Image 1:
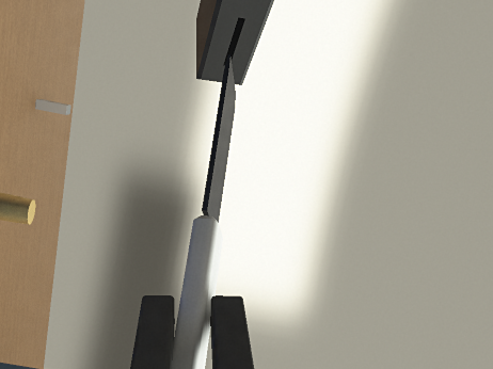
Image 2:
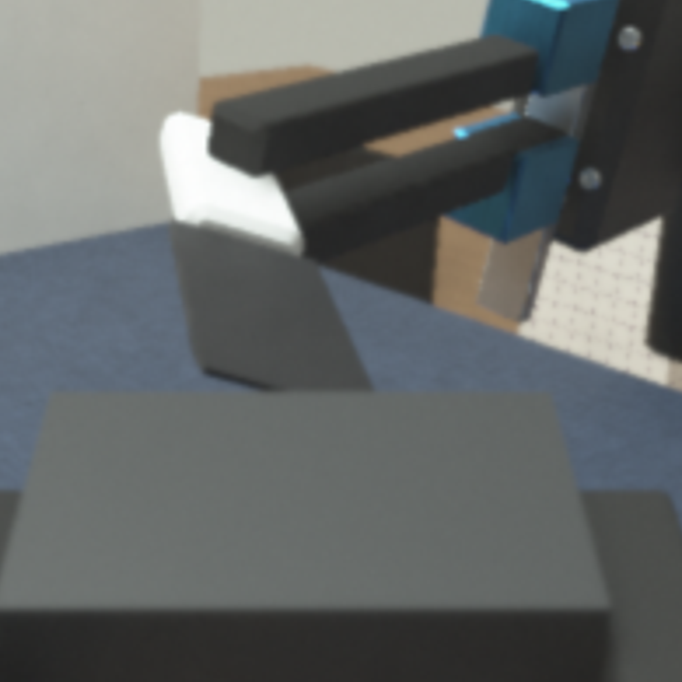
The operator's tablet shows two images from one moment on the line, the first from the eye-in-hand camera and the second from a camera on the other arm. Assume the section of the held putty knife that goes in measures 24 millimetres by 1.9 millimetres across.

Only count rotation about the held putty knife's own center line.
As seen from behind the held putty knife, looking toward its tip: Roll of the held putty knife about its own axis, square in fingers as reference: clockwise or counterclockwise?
counterclockwise
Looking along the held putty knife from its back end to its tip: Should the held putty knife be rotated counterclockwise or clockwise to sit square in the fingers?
clockwise
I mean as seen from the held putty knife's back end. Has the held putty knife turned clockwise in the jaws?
no
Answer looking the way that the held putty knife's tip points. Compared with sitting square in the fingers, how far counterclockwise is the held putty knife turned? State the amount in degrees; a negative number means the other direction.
10
